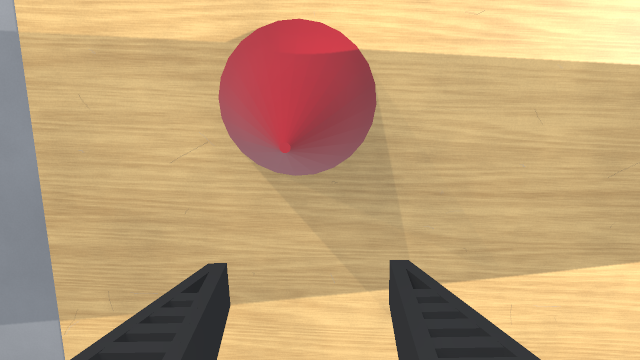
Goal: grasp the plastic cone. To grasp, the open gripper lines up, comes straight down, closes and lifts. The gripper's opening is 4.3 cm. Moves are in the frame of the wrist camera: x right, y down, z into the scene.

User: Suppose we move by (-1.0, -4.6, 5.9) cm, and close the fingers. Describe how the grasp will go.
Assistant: It's held firmly, and lifts cleanly.

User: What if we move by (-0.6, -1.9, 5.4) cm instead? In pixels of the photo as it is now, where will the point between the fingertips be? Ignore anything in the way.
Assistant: (295, 203)

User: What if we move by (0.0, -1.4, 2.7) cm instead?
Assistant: (310, 222)

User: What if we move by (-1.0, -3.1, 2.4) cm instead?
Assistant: (276, 169)

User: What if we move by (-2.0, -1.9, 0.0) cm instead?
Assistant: (234, 213)
